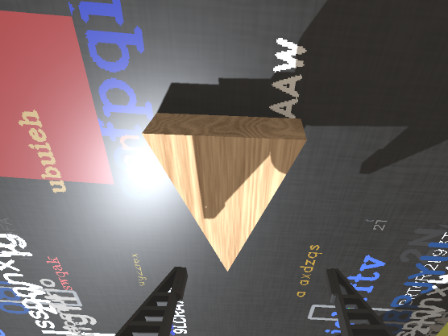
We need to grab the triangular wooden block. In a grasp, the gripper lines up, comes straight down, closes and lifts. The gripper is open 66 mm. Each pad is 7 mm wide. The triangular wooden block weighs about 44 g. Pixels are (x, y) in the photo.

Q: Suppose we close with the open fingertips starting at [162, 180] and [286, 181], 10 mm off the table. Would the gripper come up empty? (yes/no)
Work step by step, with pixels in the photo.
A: Way in: clear.
The fingers overlap it by 13 mm from their tips.
Width at the pads: 47 mm
Once gripped, the pads press on it about 20° from head-on.
Weight: about 44 g
Center of mass: [227, 179], 2 mm horizontally from the middle of where it's gripped
The pads can hold that.
Answer: no
